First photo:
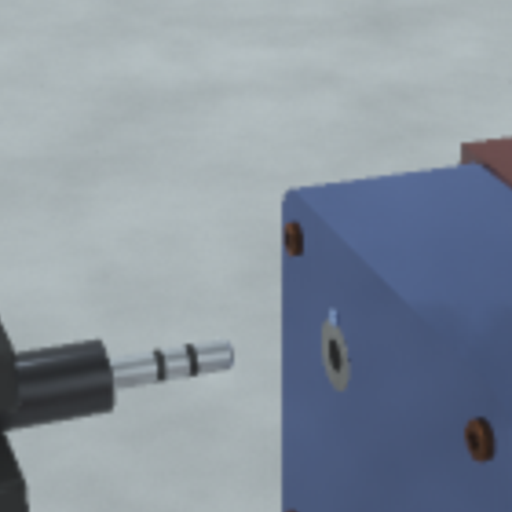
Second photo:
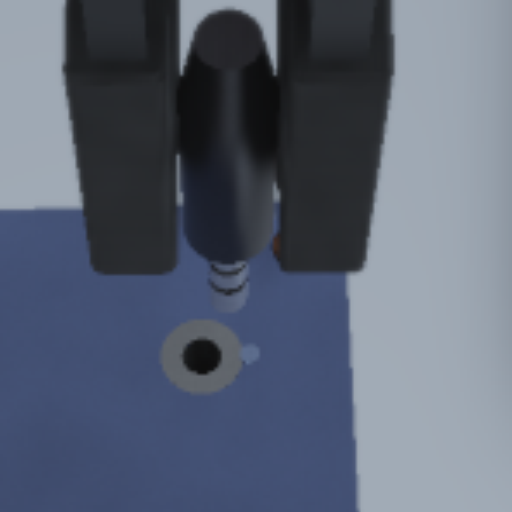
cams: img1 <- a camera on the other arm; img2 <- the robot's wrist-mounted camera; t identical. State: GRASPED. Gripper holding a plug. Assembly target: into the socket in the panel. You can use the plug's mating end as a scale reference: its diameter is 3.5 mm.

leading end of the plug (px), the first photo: (230, 353)
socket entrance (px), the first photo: (335, 355)
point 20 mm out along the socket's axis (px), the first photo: (162, 386)
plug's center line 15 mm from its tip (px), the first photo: (95, 377)
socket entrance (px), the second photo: (201, 356)
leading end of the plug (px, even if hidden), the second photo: (227, 298)
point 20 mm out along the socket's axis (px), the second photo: (199, 259)
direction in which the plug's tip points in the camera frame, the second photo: [0.02, 0.27, 0.96]
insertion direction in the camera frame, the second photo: [0.02, 0.27, 0.96]
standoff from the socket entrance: 12.3 mm
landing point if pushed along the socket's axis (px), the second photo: (227, 356)
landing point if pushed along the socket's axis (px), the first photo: (335, 335)
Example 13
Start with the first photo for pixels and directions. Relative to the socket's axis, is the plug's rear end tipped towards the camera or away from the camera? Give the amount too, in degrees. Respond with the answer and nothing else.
0°
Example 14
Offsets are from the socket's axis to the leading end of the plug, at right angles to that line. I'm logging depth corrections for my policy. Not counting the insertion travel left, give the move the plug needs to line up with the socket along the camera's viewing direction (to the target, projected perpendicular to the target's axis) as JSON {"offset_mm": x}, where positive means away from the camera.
{"offset_mm": 1.3}
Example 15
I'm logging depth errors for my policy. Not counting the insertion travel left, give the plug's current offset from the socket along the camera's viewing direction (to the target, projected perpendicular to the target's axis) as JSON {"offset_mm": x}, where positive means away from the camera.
{"offset_mm": -1.3}
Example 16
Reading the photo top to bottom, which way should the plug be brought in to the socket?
Toward the bottom
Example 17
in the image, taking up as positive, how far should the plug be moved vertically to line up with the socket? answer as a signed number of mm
-2.2 mm
